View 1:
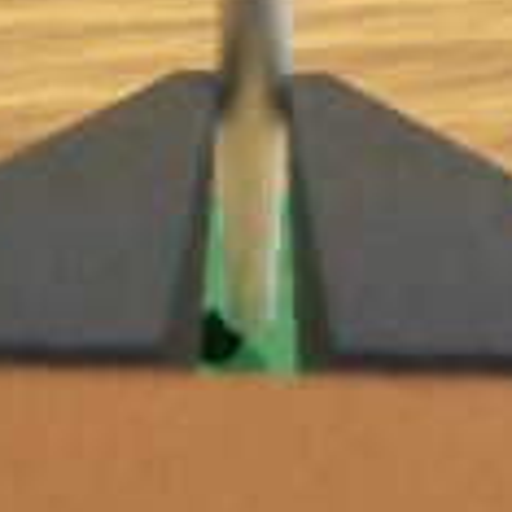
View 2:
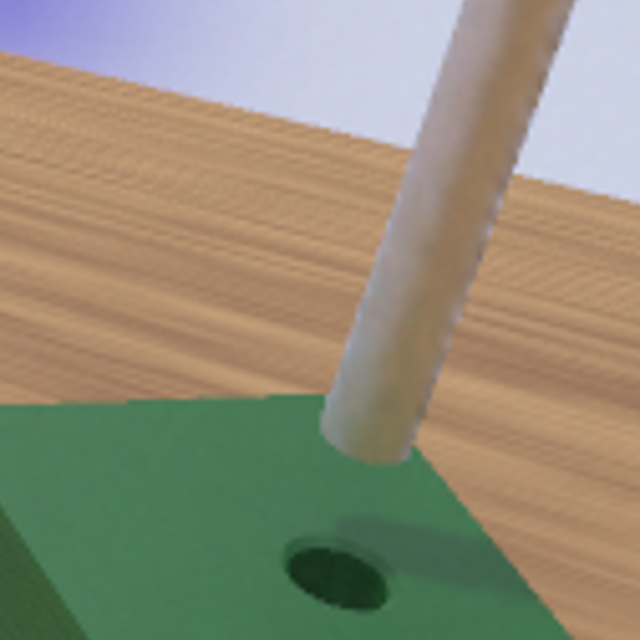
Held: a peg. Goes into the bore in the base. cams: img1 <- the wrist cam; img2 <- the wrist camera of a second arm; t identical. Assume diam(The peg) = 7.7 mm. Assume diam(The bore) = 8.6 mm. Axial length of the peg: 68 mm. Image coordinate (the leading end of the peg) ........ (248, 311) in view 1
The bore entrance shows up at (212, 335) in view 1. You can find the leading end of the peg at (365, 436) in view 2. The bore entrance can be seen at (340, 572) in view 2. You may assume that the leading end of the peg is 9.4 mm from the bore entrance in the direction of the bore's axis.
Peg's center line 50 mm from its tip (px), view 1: (252, 74)
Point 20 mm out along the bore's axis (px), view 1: (210, 260)
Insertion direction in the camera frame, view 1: [0.01, 0.60, 0.80]
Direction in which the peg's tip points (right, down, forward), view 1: [0.01, 0.60, 0.80]
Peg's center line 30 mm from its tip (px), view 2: (486, 93)
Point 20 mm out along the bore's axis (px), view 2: (417, 359)
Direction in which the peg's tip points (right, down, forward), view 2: [-0.26, 0.72, 0.64]
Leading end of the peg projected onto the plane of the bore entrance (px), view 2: (331, 533)
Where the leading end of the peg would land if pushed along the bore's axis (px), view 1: (248, 344)
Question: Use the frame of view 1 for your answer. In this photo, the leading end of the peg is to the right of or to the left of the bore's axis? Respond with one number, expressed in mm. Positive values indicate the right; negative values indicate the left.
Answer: +5
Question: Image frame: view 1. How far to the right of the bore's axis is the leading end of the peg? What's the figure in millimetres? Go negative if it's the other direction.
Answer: +5
